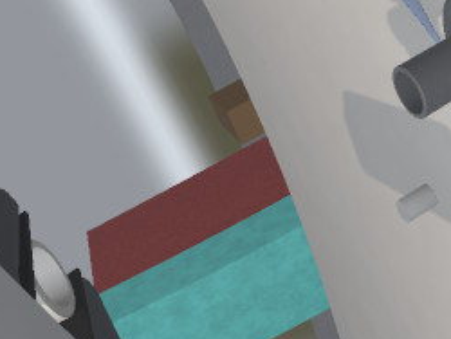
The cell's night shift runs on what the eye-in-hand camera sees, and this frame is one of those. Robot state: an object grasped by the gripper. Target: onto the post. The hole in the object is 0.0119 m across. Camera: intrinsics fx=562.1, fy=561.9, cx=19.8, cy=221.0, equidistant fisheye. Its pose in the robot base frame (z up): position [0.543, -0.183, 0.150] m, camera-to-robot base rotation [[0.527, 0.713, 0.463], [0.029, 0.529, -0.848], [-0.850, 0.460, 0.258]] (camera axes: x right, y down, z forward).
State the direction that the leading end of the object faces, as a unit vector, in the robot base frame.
[-0.11, 0.08, -0.99]
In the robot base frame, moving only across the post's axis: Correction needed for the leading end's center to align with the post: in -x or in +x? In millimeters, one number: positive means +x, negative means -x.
1.6
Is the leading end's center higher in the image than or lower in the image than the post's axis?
Higher
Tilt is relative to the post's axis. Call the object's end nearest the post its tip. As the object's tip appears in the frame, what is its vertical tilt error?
Tip tilted up
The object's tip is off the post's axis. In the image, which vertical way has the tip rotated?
Up
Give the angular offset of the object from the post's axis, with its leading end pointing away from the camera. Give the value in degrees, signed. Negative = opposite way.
-8
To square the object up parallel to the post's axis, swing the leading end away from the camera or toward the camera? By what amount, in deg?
Away, 8°
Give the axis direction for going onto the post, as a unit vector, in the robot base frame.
[0.00, 0.00, -1.00]
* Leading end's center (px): (51, 277)
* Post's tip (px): (408, 93)
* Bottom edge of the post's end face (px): (422, 119)
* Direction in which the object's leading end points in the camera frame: [0.79, -0.49, -0.38]
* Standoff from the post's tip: 72.6 mm
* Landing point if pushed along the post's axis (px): (406, 85)
